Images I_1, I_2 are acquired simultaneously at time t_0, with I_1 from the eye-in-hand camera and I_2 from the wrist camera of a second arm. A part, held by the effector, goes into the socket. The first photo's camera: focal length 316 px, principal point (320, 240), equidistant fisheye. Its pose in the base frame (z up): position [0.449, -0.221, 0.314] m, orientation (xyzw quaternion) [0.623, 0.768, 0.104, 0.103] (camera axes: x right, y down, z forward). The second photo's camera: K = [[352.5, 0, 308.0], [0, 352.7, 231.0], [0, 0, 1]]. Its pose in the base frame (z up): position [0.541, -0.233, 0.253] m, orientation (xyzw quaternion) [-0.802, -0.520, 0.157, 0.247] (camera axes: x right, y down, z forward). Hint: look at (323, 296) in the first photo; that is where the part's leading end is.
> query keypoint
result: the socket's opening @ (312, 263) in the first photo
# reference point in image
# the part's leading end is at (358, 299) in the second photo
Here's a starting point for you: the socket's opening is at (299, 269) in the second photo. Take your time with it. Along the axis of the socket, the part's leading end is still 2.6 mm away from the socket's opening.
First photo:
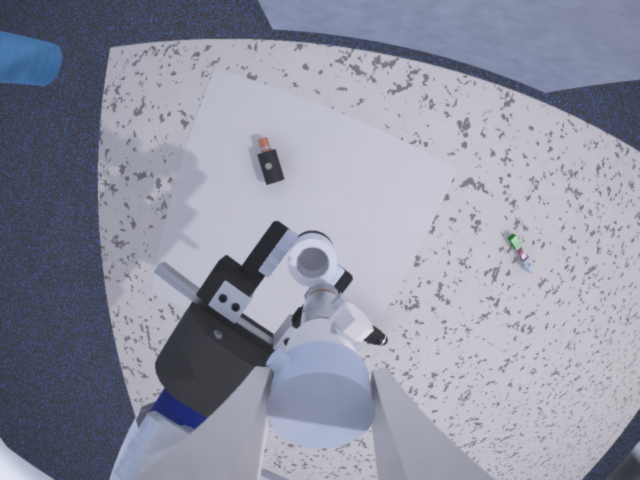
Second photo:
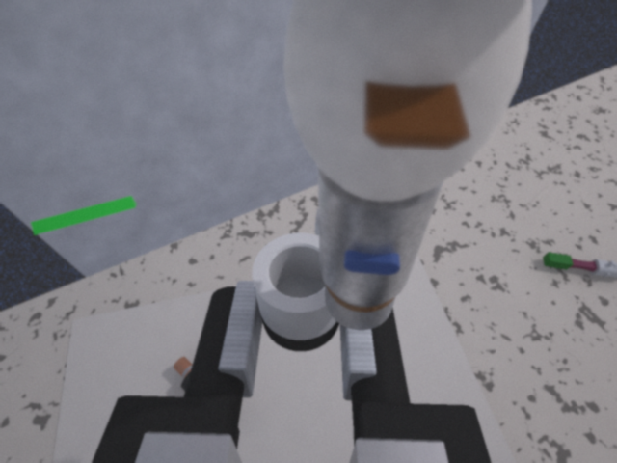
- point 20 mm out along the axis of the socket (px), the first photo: (312, 276)
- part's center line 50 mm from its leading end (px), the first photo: (322, 352)
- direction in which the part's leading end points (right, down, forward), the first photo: [0.02, -0.21, 0.98]
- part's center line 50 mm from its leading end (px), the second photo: (391, 92)
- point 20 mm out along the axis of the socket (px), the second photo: (297, 214)
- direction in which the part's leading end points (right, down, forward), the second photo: [0.03, 0.62, 0.78]
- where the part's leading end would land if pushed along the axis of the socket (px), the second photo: (357, 305)
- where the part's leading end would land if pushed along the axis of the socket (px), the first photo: (322, 294)
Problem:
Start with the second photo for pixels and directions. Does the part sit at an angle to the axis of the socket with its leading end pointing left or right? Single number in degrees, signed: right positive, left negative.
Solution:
1.6
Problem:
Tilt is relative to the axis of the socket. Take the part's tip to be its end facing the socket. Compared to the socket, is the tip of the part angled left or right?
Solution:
Right.
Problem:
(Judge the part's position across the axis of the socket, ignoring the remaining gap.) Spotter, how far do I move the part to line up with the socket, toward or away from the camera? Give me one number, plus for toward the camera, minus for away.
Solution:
-8.6 mm
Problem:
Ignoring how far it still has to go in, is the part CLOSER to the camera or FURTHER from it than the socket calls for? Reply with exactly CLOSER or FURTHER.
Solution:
CLOSER
